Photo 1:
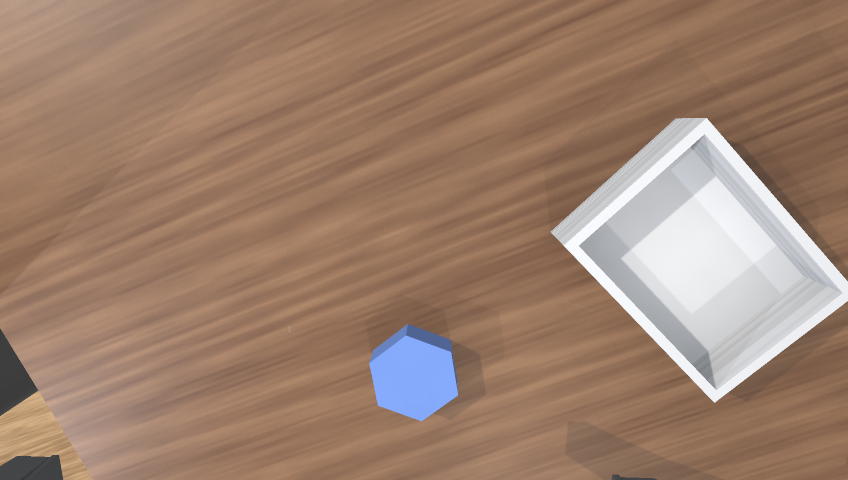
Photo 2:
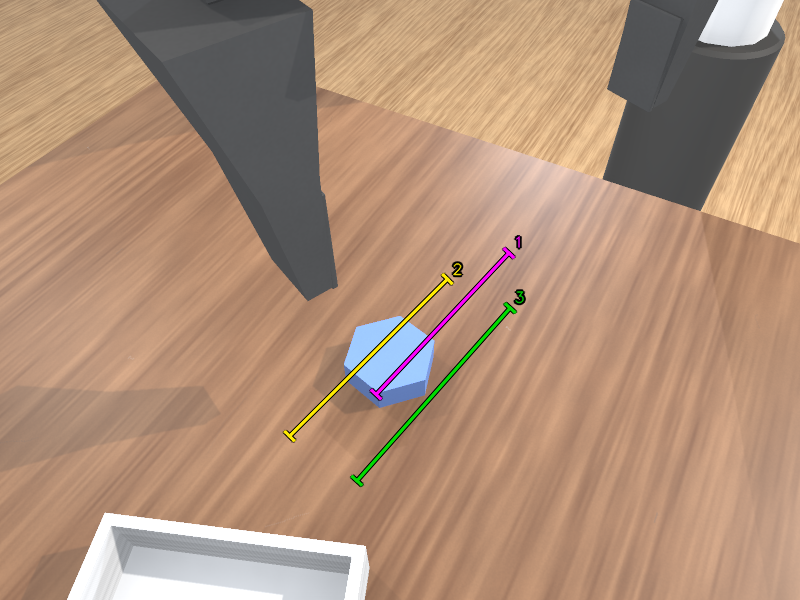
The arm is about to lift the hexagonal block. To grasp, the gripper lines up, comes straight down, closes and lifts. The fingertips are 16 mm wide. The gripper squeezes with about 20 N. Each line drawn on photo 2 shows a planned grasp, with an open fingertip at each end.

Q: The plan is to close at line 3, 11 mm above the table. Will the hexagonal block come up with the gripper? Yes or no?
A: No
